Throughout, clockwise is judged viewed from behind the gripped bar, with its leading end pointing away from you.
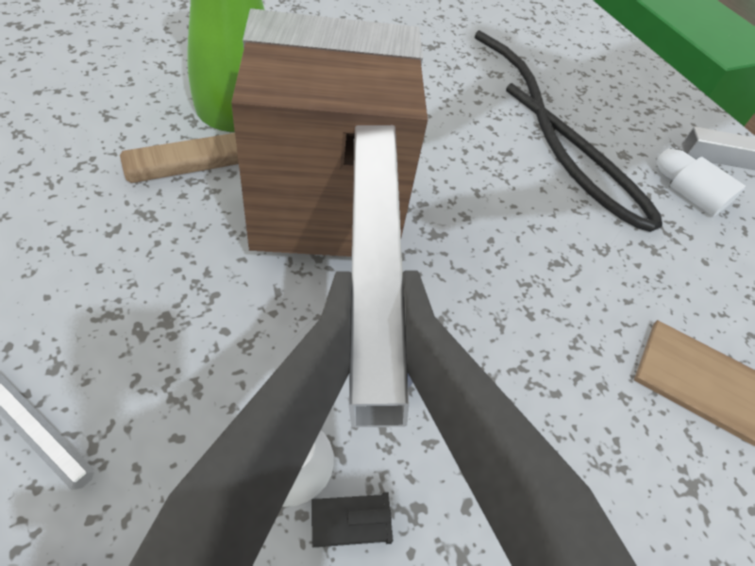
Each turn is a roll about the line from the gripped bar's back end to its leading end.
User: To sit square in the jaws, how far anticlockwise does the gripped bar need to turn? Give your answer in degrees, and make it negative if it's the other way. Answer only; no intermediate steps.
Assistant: 0.0
